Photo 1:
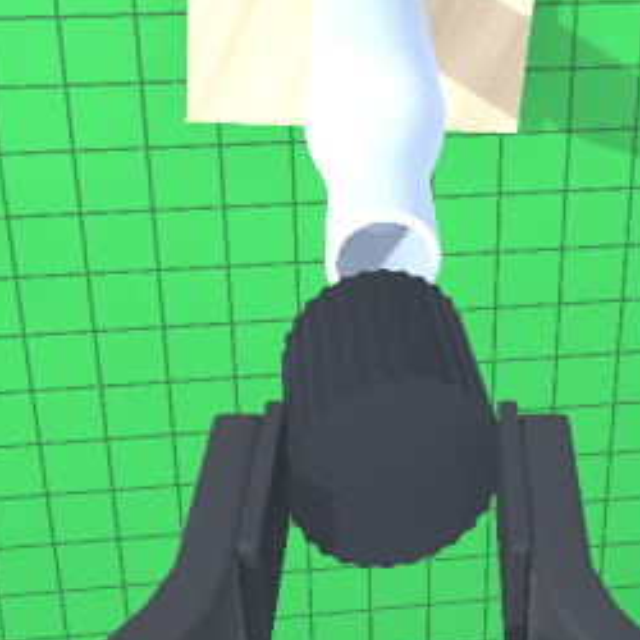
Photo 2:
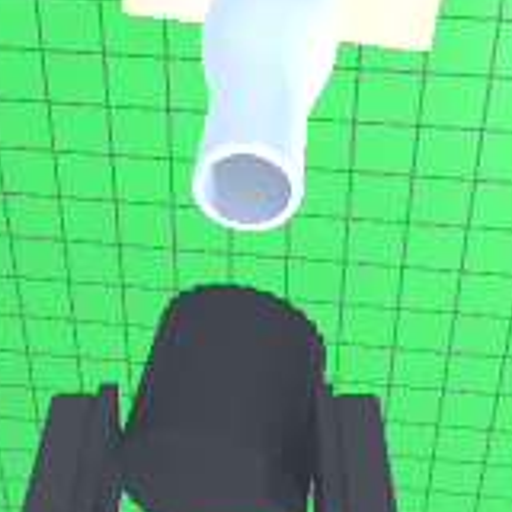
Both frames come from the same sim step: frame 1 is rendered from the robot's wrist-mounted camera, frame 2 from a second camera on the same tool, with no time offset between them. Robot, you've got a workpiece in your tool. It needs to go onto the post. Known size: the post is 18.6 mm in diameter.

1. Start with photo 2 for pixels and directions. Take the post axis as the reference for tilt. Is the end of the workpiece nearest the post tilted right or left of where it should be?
right
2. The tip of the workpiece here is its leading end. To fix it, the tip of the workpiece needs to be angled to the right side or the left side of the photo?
It needs to be angled to the left side.
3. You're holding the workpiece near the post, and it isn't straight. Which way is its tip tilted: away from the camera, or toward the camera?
toward
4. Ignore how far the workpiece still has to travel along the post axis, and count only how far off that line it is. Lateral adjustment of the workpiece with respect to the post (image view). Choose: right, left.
Left
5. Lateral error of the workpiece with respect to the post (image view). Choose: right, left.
Right
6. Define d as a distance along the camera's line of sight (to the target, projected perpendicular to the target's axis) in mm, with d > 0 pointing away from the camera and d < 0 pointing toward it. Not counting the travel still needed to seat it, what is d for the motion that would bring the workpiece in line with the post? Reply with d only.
-5
